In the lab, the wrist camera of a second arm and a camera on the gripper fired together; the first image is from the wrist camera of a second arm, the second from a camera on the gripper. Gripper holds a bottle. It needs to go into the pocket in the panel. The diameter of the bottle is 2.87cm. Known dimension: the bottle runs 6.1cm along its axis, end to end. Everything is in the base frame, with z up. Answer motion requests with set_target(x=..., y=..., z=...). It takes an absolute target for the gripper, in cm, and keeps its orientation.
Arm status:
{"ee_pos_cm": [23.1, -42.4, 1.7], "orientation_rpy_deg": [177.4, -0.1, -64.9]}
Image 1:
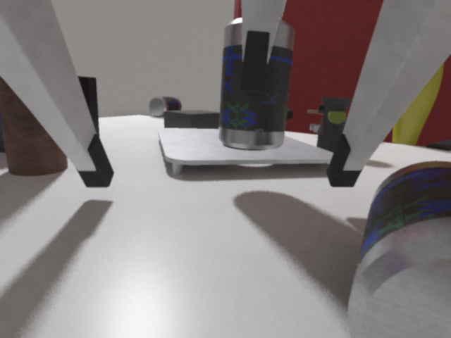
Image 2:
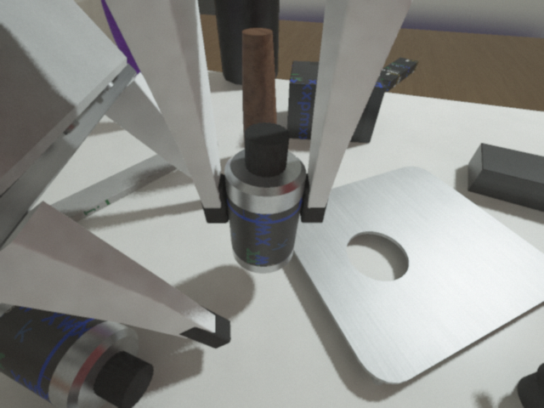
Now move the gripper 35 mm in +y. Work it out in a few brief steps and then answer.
Now at [23.1, -42.4, 1.7]
Move by [0.0, 3.5, 0.0]
x: 23.1 + 0.0 = 23.1
y: -42.4 + 3.5 = -38.9
z: 1.7 + 0.0 = 1.7
=> set_target(x=23.1, y=-38.9, z=1.7)
